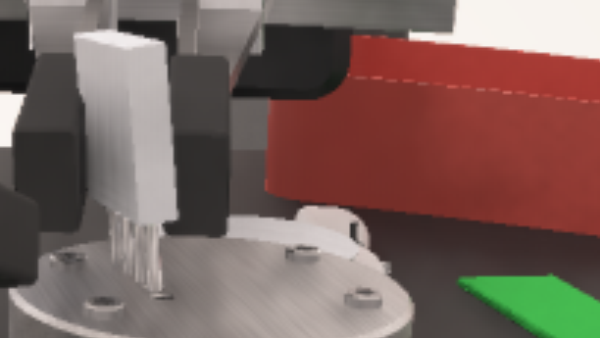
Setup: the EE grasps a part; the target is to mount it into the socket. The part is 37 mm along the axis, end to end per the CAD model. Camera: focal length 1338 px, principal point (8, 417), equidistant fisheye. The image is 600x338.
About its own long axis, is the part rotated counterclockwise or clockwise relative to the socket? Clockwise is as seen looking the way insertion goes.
counterclockwise
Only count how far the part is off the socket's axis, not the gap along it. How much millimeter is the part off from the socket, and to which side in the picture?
2 mm to the left
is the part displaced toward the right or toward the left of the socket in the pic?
toward the left
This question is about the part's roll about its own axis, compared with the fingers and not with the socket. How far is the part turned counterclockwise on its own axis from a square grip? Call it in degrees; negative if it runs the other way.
25
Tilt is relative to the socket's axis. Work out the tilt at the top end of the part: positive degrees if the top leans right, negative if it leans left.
-6°
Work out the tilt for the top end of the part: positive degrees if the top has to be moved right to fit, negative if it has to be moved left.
+6°
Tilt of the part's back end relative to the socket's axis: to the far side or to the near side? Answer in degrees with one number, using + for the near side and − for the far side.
2
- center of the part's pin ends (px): (136, 277)
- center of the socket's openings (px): (150, 282)
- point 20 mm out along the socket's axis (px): (153, 155)
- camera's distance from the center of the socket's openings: 20.7 cm
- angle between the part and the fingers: 78°
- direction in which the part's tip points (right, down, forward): [0.10, 0.92, 0.39]
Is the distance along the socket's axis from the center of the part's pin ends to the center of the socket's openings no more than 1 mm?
yes
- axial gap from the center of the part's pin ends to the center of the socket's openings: 1 mm
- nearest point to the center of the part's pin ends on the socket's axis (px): (150, 277)
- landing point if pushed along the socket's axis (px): (136, 282)
